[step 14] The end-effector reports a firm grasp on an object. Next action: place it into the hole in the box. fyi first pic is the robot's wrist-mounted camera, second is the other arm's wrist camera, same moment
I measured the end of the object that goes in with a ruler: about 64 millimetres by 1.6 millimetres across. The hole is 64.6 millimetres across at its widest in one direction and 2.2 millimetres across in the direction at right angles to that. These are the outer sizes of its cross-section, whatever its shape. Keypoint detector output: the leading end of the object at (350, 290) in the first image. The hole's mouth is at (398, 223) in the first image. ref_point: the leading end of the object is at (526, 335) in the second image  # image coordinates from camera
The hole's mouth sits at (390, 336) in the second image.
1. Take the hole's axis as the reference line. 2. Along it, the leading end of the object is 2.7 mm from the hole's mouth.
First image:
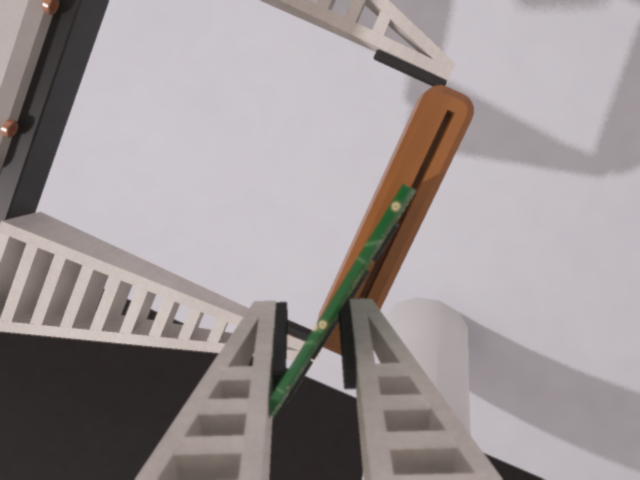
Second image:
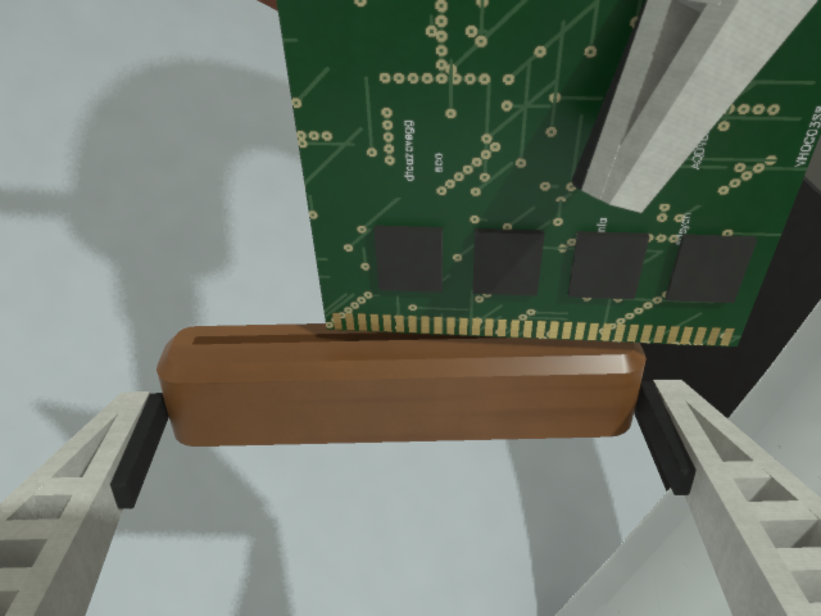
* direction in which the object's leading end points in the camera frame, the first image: [0.18, -0.08, 0.98]

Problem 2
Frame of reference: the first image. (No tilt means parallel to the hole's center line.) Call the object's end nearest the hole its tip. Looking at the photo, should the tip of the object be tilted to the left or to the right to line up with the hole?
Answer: To the left.

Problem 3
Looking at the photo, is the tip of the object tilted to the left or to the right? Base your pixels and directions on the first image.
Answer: To the right.
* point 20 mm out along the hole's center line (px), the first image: (404, 234)
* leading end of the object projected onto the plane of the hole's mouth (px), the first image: (351, 287)

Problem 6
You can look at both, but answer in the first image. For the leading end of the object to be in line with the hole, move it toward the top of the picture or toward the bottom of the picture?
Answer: up

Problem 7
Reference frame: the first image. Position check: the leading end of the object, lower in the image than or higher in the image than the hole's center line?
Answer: lower
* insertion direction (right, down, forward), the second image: [0.01, 0.82, 0.57]

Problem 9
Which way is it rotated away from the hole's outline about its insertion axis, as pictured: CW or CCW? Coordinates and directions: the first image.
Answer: CW

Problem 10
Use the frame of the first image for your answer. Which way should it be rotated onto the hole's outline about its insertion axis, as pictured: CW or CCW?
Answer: CCW

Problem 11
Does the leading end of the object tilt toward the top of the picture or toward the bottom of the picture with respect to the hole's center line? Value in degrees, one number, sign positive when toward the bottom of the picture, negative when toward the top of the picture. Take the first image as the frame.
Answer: 5

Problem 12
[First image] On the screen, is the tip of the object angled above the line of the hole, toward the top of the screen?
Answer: No
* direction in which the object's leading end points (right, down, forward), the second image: [0.03, 0.73, 0.68]

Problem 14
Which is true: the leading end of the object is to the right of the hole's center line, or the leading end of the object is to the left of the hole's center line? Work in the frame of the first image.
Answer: left
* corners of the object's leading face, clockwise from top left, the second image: (335, 323), (726, 340), (729, 347), (333, 330)
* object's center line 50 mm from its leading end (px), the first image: (316, 335)
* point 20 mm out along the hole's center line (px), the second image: (386, 228)
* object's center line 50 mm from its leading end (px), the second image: (561, 17)

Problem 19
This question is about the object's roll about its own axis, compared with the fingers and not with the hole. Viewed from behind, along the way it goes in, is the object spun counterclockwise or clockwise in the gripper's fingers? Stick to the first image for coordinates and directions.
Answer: clockwise

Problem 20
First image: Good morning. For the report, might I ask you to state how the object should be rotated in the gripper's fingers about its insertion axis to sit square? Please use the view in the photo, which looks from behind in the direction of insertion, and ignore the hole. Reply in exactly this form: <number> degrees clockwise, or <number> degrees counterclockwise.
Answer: 32 degrees counterclockwise
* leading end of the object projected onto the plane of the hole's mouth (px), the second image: (525, 348)
